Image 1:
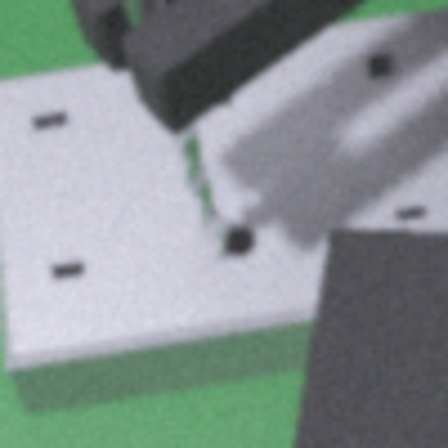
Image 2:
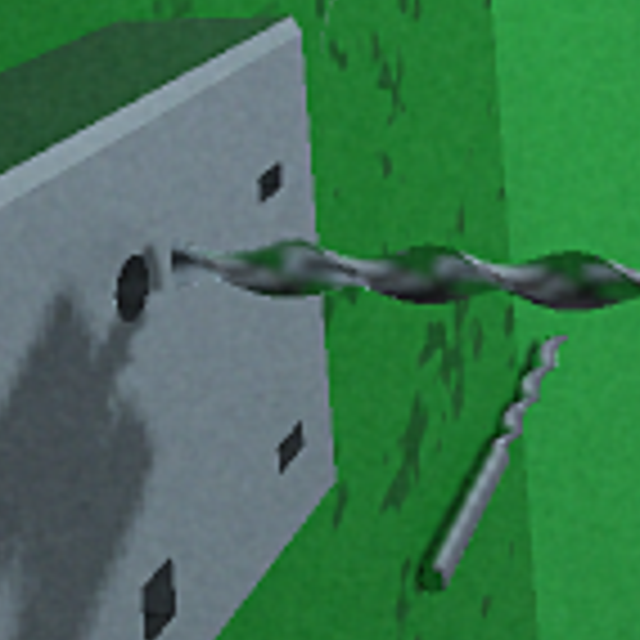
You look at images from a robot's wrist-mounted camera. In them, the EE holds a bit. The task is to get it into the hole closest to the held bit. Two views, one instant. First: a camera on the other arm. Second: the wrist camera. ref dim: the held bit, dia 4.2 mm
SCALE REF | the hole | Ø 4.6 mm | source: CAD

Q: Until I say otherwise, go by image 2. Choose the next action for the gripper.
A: Tilt the bit's rear end 2.9° toward the top of the picture and 3.5° to the near side, pivoting on its leading end. Shift the bit 2 mm toward the bottom of the picture and 3 mm to the near side. Then slide it straight in.

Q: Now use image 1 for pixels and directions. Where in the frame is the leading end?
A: [213, 244]

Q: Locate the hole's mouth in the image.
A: [239, 241]

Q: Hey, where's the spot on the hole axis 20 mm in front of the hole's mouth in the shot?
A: [225, 171]

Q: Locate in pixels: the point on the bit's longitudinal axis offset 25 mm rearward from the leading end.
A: [184, 143]

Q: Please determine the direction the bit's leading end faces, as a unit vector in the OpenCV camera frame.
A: [0.08, 0.50, 0.86]

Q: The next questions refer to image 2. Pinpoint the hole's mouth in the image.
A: [132, 288]

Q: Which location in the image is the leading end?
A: [177, 262]

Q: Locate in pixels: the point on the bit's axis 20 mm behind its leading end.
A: [447, 275]

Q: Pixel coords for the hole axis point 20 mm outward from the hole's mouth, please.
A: [405, 286]

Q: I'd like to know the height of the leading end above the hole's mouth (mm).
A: 2

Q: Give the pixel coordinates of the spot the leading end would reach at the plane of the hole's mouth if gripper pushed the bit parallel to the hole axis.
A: [155, 263]

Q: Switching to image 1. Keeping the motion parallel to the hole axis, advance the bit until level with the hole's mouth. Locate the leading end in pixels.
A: [214, 249]
